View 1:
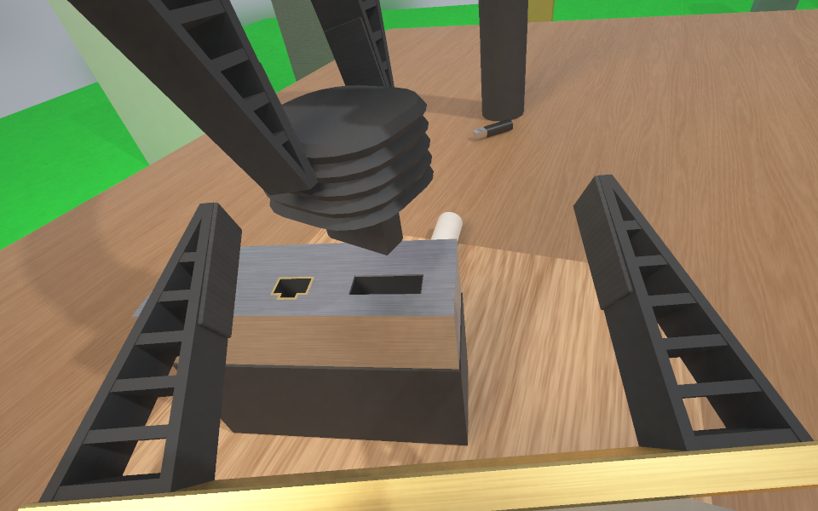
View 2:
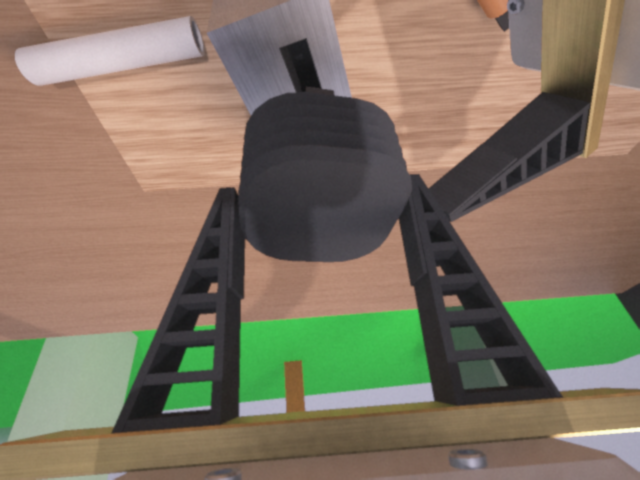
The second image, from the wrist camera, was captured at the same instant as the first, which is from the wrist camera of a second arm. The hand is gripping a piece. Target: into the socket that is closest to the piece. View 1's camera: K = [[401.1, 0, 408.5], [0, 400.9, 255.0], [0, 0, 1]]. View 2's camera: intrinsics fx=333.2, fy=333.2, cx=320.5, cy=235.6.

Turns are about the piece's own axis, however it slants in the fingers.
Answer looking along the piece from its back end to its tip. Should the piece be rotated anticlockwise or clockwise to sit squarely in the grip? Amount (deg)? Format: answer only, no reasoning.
11 degrees anticlockwise
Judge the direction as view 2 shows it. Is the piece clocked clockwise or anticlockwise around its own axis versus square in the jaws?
Clockwise
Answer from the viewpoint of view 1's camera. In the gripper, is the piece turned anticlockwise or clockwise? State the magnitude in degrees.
11 degrees clockwise
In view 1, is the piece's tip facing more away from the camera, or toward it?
Away
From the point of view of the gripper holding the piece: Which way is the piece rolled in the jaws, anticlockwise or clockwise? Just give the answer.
Clockwise
